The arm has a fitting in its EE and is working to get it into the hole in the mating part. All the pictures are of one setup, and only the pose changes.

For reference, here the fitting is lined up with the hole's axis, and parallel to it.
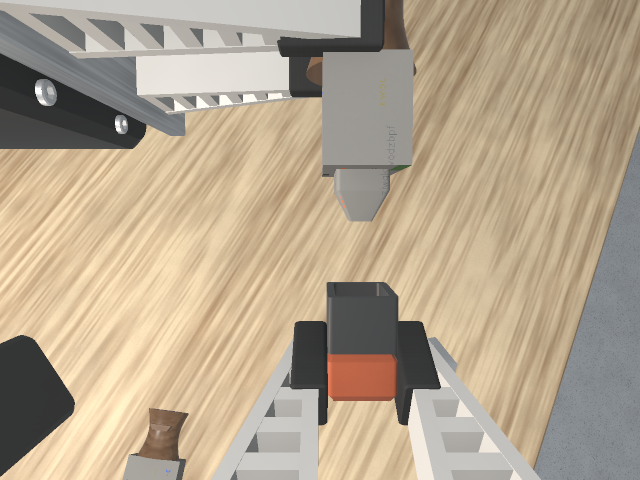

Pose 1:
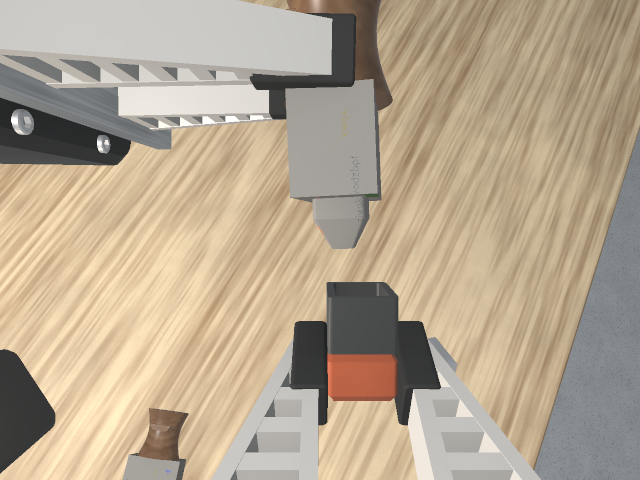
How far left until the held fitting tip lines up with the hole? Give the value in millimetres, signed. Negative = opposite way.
-3.7
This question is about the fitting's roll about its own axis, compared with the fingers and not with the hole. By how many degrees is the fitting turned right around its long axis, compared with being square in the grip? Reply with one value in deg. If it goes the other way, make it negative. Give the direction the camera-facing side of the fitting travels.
-9
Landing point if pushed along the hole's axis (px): (343, 288)
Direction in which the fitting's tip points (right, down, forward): [0.04, 1.00, 0.04]
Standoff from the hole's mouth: 9.9 mm

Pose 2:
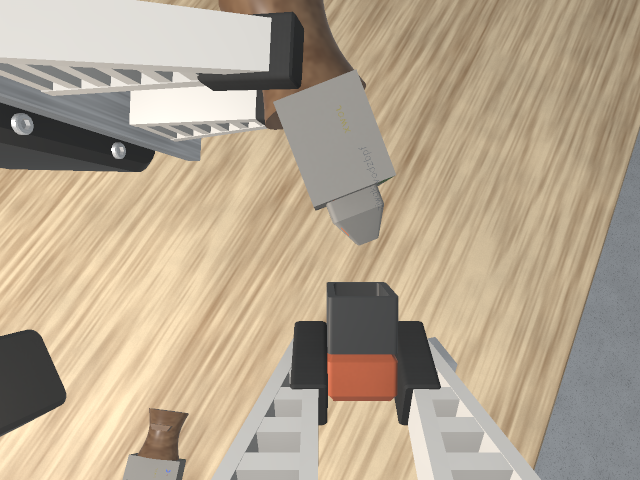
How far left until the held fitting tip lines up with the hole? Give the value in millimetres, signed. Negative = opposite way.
1.8
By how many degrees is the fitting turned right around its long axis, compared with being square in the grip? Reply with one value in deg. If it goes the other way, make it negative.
12
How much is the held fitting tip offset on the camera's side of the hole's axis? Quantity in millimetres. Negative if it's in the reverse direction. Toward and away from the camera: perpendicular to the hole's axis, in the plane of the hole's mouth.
-0.3
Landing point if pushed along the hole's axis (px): (366, 288)
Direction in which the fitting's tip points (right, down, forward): [0.36, 0.93, 0.04]
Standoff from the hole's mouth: 11.5 mm

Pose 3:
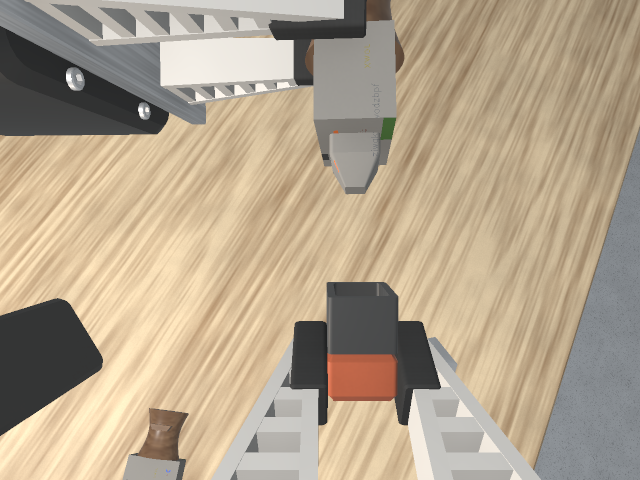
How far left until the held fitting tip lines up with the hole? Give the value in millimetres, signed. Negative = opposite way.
-1.1
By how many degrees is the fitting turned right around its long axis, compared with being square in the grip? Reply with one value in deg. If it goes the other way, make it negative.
0
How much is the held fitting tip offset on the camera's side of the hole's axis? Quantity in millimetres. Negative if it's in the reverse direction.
-4.8
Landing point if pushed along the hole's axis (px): (354, 285)
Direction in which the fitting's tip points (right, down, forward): [0.00, 0.99, -0.14]
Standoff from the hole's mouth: 23.8 mm

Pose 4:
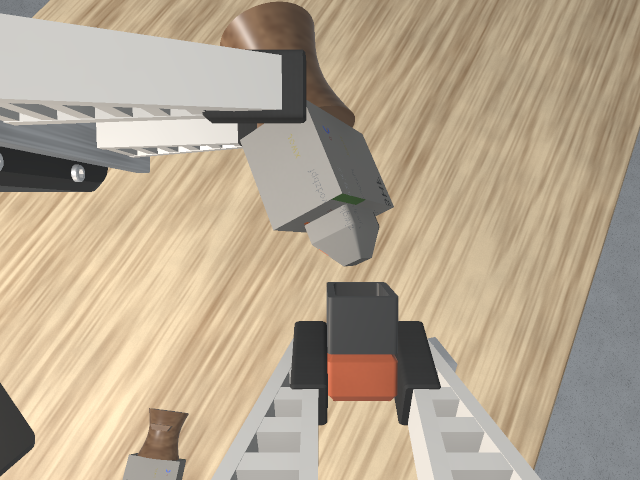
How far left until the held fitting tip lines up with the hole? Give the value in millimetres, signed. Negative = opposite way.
-0.4
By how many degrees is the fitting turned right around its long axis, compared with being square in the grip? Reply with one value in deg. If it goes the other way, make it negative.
-23
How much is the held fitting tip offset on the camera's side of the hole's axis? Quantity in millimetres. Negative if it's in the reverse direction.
1.8
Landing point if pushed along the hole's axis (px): (357, 290)
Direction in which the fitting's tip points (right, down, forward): [0.36, 0.91, -0.20]
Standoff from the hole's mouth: 6.8 mm
